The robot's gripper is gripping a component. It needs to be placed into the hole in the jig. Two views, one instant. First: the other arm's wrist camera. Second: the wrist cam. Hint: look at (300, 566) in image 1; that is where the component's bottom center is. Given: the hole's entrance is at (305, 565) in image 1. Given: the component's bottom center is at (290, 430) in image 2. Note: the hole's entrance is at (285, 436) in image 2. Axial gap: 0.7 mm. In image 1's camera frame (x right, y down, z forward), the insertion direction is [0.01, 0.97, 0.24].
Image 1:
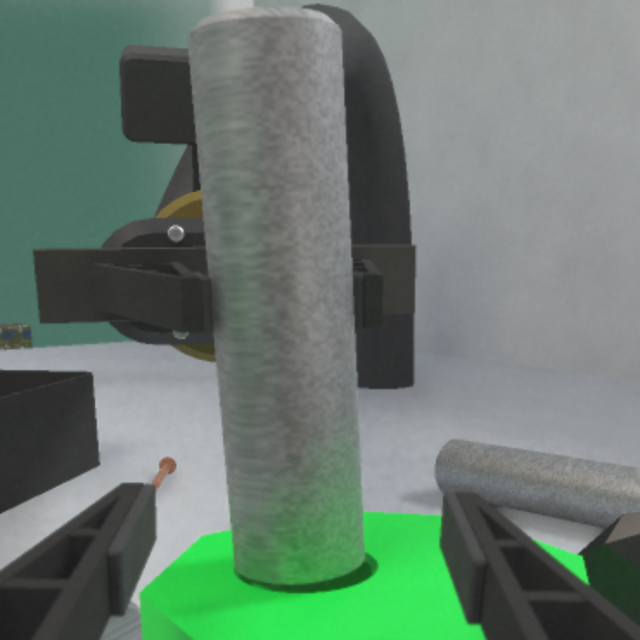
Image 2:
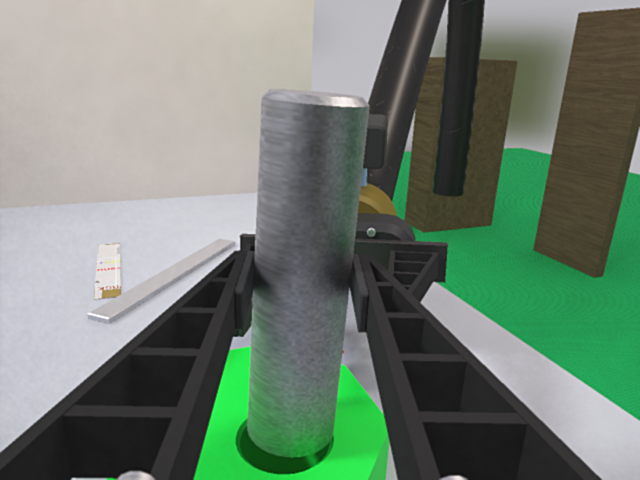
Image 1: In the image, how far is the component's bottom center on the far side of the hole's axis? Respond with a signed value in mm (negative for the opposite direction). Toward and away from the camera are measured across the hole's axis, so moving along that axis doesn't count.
-2.5
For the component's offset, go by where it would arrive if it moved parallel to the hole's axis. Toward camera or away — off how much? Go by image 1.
2.5 mm toward the camera.
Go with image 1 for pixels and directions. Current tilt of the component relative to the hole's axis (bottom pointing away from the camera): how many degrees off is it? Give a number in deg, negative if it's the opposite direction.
1.2
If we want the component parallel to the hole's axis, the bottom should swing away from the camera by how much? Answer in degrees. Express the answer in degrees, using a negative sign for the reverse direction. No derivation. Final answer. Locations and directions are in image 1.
-1.2
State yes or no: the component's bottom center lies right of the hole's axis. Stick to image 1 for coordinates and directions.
No
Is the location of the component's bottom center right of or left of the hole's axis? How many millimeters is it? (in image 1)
1.3 mm left
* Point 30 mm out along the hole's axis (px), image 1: (303, 436)
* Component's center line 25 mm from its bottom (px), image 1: (293, 459)
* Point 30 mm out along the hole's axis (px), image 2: (286, 359)
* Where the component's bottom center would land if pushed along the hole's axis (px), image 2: (290, 432)
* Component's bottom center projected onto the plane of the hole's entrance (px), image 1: (300, 569)
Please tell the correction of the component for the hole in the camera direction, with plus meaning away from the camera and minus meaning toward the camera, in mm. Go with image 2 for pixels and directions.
-2.2 mm
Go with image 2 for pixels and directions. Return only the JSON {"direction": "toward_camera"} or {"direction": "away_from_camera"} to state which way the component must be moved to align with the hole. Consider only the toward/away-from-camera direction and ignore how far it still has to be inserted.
{"direction": "toward_camera"}
